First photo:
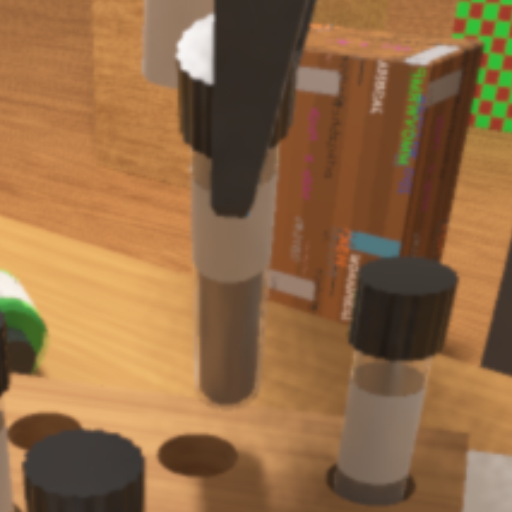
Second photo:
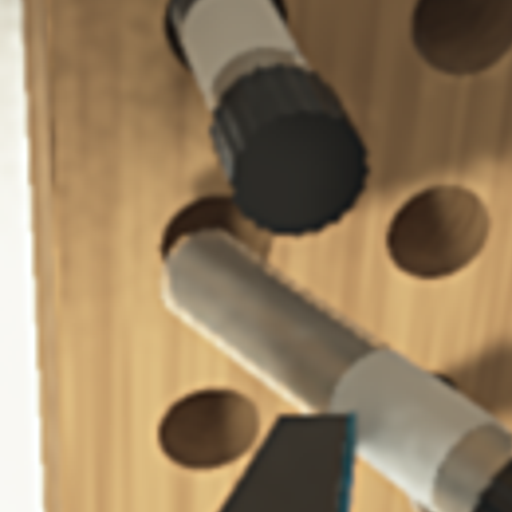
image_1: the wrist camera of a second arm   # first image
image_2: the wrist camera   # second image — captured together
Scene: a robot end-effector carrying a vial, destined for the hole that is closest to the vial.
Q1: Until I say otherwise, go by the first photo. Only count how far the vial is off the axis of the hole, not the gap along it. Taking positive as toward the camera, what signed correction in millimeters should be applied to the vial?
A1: +4.6 mm

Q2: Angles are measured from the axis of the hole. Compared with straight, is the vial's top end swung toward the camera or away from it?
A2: The top end is swung toward the camera.

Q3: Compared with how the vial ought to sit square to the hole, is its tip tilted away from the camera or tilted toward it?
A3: Away from the camera

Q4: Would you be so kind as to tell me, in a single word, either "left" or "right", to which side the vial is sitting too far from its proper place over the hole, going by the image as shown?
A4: right

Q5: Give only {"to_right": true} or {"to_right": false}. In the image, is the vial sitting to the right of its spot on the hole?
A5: {"to_right": true}

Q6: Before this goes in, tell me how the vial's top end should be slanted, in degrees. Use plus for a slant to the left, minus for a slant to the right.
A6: -2°

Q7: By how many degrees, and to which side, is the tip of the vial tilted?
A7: 2° to the right
